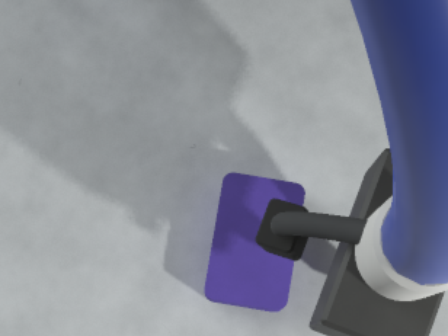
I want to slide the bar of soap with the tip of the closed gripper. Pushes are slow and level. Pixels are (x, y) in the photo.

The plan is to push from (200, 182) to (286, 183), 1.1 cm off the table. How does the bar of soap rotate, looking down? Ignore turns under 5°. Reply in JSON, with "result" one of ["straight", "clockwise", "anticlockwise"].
{"result": "clockwise"}
